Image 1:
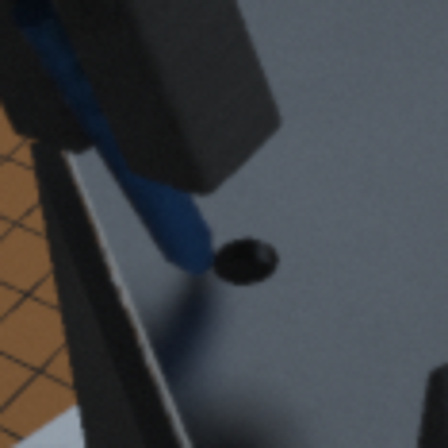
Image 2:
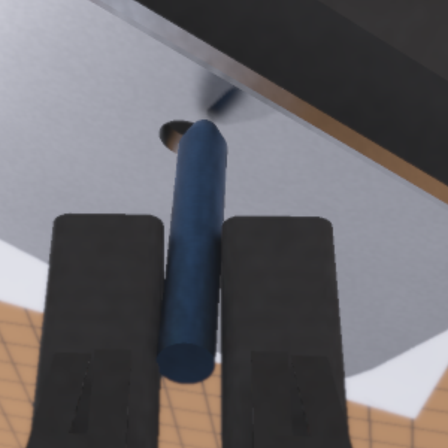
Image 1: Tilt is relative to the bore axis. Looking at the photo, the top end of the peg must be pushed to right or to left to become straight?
right
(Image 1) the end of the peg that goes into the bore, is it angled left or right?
right
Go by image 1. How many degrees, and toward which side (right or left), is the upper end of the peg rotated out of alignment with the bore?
18° to the left
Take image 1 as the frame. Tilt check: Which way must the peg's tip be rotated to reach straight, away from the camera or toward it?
The tip must be rotated 3° toward the camera.
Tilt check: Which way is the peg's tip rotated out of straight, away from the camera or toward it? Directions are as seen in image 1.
The tip is rotated 3° away from the camera.
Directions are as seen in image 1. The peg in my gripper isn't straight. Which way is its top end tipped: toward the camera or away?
Toward the camera.
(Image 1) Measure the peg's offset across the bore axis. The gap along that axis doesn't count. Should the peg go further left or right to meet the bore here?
right
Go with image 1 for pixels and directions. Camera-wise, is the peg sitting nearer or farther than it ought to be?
nearer
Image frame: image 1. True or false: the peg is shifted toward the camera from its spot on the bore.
True
